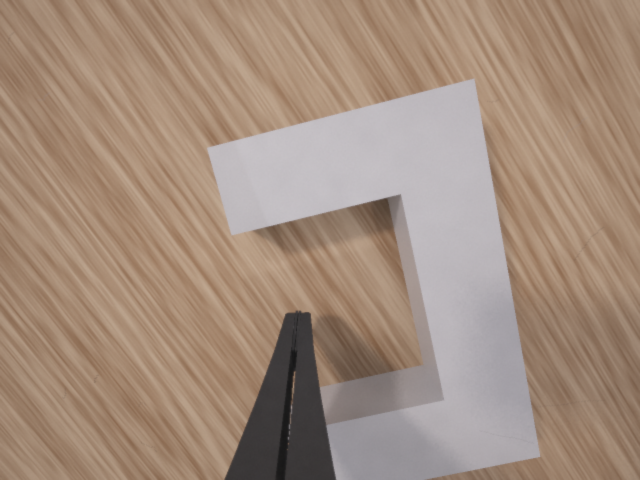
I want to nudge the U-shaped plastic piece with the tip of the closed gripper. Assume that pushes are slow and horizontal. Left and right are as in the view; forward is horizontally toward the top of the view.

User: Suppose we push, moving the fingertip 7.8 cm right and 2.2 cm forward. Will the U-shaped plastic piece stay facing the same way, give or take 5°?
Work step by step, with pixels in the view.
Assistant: The push goes from [299, 320] to [532, 259].
In the view, it goes mostly right.
The center of mass is at [399, 294].
The push's line passes through the center of mass.
Pushing right, through the center of mass, slides it with almost no turn.
Answer: Yes.

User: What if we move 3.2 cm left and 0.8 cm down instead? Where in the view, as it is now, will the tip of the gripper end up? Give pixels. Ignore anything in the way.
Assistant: [214, 312]

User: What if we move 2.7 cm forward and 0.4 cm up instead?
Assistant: [297, 243]
